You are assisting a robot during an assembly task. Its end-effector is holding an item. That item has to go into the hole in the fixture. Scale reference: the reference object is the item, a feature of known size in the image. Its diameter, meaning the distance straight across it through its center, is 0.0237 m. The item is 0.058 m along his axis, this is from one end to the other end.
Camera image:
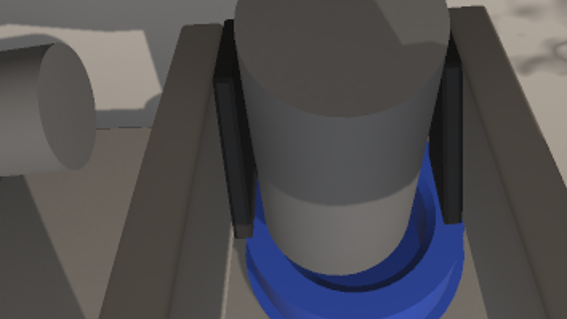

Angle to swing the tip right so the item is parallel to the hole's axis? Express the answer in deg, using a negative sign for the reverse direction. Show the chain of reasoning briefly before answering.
Tip at (337, 206)
50 mm back along its center line: (341, 54)
If it were straight, that would be at (328, 62)
The difference has a component of 12.8 px right
At about 8.65 px/mm, that's 12.8 / 8.65 = 1.5 mm
Its tail end leans asin(1.5 / 50) = 2° that way, so its tip points left
=> 2

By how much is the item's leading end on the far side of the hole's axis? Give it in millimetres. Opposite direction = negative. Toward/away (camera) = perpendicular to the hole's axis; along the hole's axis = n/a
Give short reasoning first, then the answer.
Tip at (337, 206), hole at (354, 215)
Gap along the axis ≈ 4.7 mm
Pushed straight in, it lands at (337, 215)
Its miss has a component of 0.2 px toward the camera
Scale that way ≈ 5.56 px/mm
Offset = 0.2 / 5.56 = 0.0 mm
=> 0.0

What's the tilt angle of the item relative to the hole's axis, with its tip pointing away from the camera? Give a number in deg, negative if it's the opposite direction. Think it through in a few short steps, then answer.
If it were straight, the item would be seen about 19° from end-on
It's seen about 21° from end-on
Its tail end leans 21 - 19 = 2° away from the camera, so its tip points toward the camera
=> -2

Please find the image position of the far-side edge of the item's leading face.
(335, 141)
